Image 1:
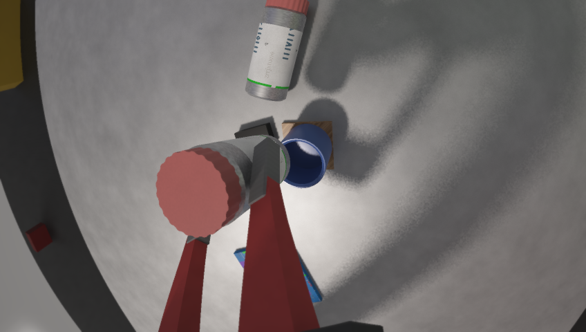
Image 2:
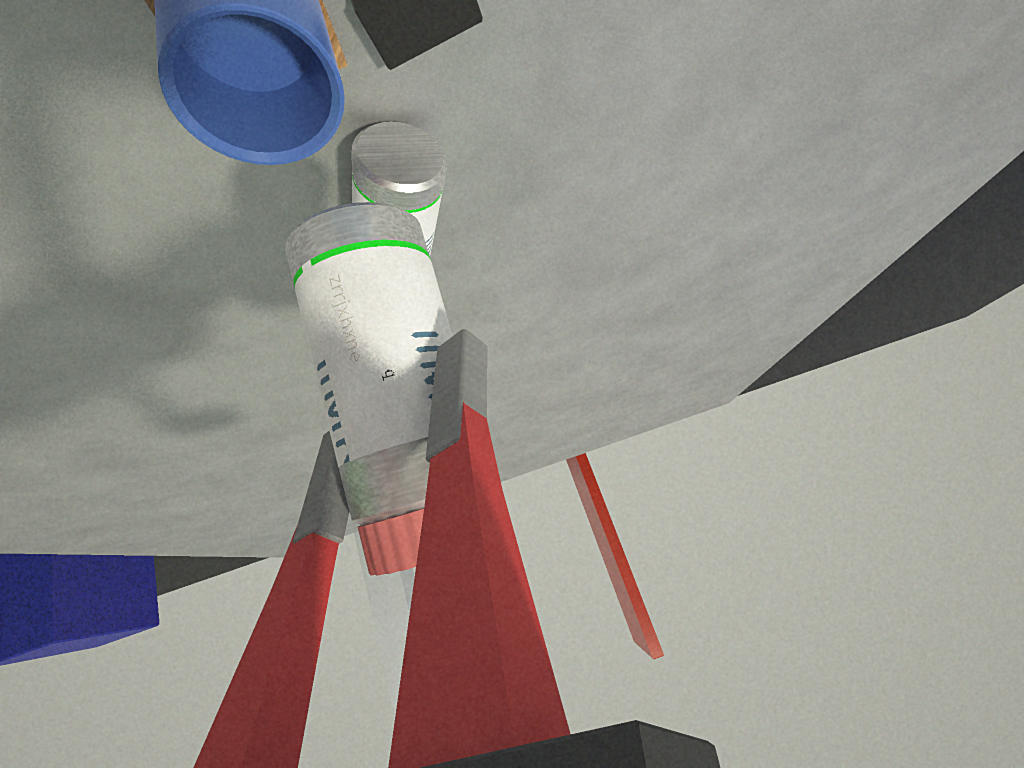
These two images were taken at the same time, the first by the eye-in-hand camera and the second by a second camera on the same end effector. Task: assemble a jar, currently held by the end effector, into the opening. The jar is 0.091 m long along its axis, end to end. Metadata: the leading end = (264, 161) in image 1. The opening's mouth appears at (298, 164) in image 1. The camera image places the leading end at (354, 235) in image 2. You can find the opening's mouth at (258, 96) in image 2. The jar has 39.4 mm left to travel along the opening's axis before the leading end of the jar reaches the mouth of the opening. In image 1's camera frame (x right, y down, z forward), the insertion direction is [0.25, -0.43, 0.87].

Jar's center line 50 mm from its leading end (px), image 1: (233, 175)
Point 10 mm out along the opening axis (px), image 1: (295, 169)
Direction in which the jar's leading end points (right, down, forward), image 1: [0.24, -0.16, 0.96]
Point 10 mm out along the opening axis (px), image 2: (262, 119)
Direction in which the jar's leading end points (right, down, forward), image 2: [-0.28, -0.95, 0.14]
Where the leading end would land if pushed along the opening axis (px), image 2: (331, 143)
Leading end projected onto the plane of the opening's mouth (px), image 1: (281, 141)
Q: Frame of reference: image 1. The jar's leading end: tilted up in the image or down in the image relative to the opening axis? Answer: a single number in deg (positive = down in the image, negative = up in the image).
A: 16
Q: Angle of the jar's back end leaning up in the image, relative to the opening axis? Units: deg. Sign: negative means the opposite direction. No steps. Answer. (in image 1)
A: 16
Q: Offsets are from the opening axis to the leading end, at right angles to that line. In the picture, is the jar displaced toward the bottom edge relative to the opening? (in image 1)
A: No
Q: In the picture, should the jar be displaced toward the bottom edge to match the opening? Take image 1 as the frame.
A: Yes
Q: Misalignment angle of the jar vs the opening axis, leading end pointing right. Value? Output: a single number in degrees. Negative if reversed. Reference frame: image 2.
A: -2
